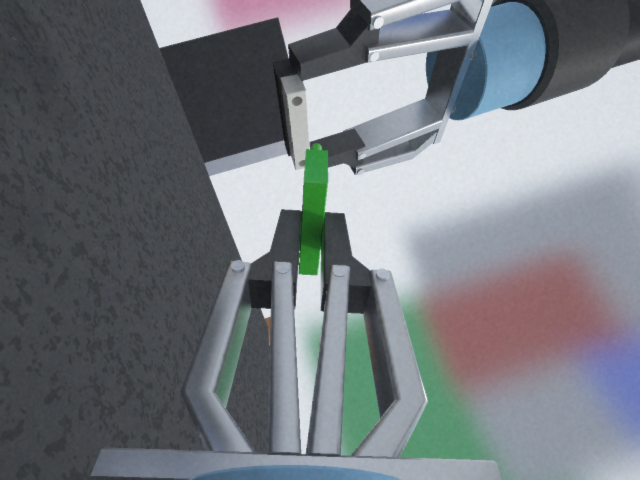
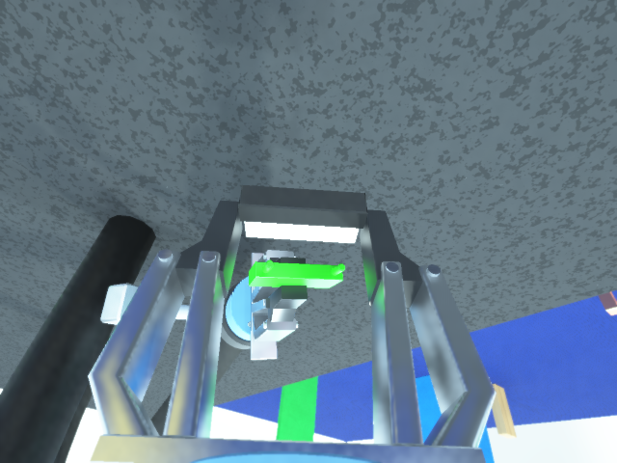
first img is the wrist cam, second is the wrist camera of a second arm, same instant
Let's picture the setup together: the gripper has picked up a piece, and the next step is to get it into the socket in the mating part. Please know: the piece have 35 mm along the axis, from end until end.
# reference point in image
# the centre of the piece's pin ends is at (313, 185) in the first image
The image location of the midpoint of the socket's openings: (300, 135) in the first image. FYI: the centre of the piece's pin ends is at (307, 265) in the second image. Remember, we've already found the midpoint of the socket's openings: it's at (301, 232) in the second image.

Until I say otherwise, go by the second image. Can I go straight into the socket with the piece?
No. Swing the piece's back end 16° right and 15° closer to the camera, pivoting on its leading end. Roll it 8° counterclockwise, as seen from its back end. Move the piece 5 mm left and 1 mm closer to the camera. Then slide it straight in.
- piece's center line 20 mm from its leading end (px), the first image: (312, 211)
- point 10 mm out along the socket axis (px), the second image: (300, 245)
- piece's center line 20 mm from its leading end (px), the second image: (296, 274)
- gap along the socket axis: 30 mm
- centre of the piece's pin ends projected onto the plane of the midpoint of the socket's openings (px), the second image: (311, 232)
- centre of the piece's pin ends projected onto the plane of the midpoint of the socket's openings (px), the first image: (299, 143)
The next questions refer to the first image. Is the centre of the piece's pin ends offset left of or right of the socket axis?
left
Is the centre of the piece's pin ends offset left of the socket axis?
yes
